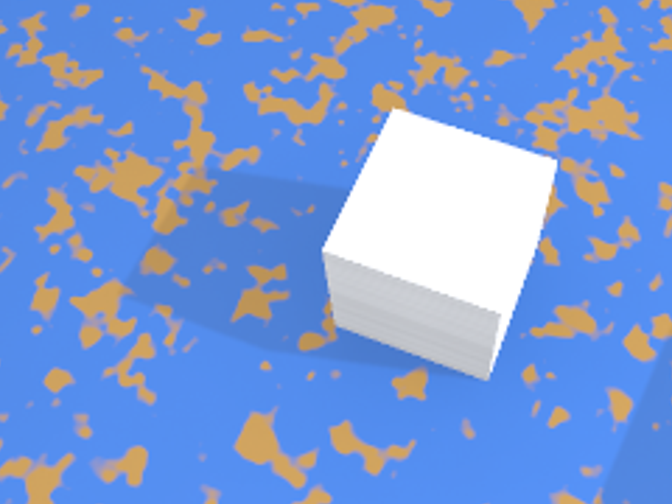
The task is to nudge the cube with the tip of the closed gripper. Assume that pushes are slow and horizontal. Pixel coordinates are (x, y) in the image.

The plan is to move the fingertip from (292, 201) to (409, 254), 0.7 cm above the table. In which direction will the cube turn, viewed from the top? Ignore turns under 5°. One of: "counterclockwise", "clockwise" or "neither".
neither
